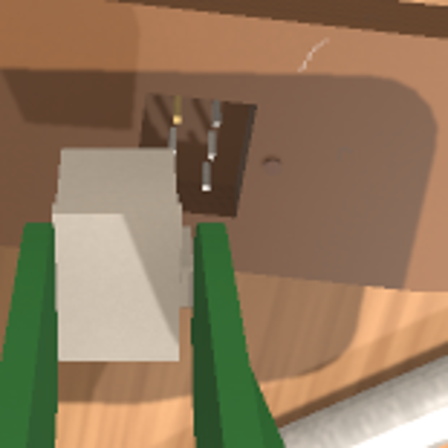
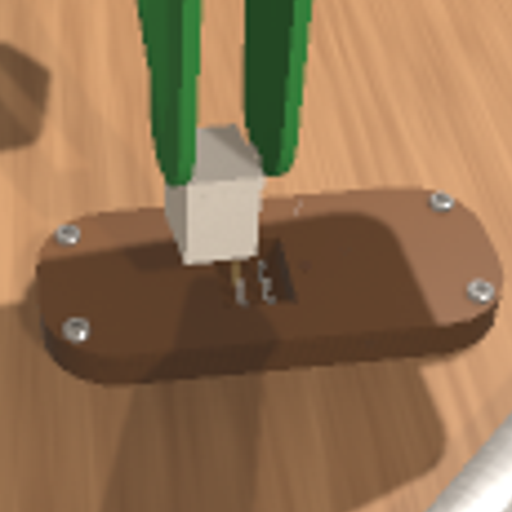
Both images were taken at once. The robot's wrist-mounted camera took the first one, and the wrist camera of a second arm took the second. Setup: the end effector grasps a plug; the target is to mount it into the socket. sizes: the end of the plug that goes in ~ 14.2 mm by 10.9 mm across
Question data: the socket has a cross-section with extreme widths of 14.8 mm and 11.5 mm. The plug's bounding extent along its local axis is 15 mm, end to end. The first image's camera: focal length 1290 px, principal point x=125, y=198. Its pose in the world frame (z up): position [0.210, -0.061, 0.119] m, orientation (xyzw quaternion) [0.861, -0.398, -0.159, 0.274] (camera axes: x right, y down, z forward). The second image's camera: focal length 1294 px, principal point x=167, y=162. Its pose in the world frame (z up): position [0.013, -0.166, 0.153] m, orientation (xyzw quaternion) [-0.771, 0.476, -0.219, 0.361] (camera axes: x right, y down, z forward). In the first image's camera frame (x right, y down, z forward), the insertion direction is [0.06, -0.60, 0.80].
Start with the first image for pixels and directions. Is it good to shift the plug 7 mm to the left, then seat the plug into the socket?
No. That move goes the wrong way. Swing the plug's back end 3 degrees to the left and 8 degrees away from the viewer, pivoting on its leading end. Turn it 6 degrees clockwise, as seen from its back end. Move the plug 7 mm to the right. Then push it straight in.

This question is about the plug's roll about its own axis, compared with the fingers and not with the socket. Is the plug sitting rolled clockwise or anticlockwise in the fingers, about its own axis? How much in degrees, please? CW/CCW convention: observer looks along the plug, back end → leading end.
0 degrees

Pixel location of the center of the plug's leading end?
x=117, y=210

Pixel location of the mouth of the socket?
x=192, y=157

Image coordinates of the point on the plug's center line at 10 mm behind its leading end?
x=117, y=262

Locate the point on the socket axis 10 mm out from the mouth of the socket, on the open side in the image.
x=191, y=214

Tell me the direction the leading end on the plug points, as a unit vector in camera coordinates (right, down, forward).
[0.00, -0.48, 0.88]

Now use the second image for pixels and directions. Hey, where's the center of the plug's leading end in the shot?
x=209, y=235

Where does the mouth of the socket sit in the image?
x=252, y=271

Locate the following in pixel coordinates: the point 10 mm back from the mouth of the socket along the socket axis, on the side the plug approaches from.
x=255, y=225

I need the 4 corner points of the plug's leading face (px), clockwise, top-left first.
x=164, y=214, x=231, y=206, x=256, y=257, x=185, y=266

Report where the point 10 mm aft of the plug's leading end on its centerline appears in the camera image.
x=211, y=180

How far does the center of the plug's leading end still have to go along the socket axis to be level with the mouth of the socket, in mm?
10 mm

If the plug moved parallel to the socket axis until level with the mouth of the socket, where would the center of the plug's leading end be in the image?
x=208, y=279

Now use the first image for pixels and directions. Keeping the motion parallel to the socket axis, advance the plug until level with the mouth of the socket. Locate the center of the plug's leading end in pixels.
x=123, y=155

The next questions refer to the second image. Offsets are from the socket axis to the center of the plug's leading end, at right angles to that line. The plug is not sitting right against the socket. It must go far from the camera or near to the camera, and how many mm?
Far from the camera, by 2 mm.

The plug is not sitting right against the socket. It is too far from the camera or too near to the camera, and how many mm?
Too near to the camera, by 2 mm.
